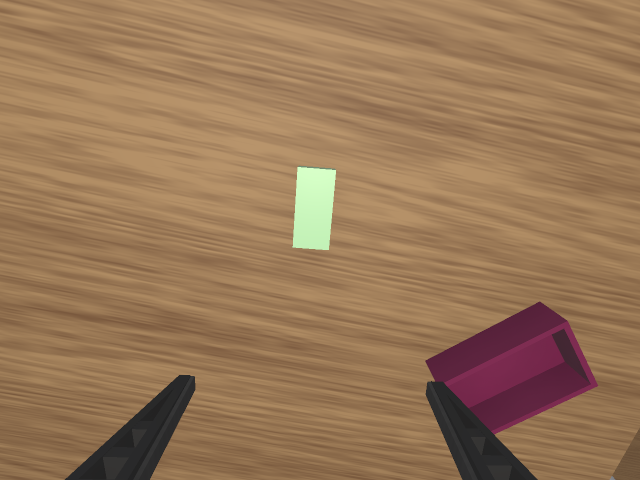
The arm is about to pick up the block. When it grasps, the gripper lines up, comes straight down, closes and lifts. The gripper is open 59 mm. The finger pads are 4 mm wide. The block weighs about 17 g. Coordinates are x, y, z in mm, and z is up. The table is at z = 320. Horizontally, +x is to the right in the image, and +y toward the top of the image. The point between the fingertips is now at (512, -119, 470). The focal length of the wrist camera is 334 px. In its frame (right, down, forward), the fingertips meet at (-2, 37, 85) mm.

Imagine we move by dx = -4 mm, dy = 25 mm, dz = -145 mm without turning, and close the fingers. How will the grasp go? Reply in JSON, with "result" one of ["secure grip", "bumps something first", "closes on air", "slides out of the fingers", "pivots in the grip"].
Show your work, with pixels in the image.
Open fingertips: (263, 198) and (354, 201)
Their height above the table: 6 mm
Way in: clear.
The fingers overlap it by 10 mm from their tips.
Width at the pads: 23 mm
Once gripped, the pads press on it head-on.
Weight: about 17 g
Center of mass: (313, 207), 5 mm horizontally from the middle of where it's gripped
The pads can hold that.
Answer: {"result": "secure grip"}
